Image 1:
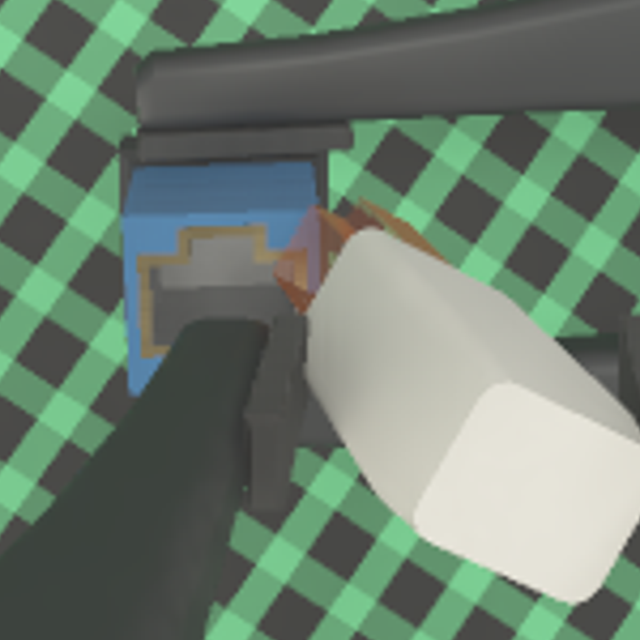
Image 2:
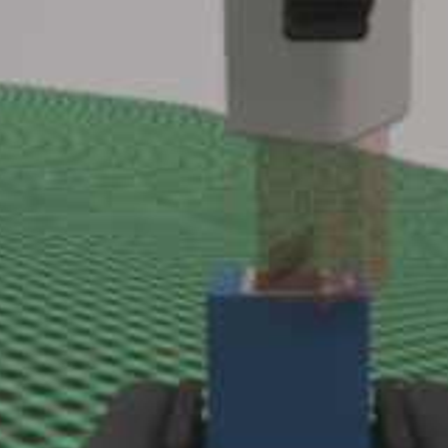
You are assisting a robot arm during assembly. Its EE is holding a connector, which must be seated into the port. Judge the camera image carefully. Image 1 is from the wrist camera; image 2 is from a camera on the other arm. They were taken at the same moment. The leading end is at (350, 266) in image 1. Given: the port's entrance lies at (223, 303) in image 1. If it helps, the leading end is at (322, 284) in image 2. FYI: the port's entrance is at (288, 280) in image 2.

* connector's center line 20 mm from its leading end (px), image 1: (421, 352)
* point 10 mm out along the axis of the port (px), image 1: (221, 345)
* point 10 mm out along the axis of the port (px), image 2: (288, 181)
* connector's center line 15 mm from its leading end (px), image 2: (321, 125)
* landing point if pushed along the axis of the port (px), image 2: (322, 299)
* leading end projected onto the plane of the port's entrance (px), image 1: (349, 261)
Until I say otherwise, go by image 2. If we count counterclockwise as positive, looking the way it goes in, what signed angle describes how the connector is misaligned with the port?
-32°
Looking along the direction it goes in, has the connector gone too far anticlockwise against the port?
No
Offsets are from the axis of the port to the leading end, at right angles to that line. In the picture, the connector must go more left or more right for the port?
More left
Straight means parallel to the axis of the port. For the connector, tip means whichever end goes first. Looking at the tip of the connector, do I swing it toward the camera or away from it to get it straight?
Toward
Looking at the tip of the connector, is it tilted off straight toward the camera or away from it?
Away
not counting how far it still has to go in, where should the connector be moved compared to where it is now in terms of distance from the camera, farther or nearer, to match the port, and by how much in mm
farther, 10.4 mm
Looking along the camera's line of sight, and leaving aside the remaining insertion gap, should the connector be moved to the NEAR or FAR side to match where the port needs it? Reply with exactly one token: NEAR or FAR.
FAR
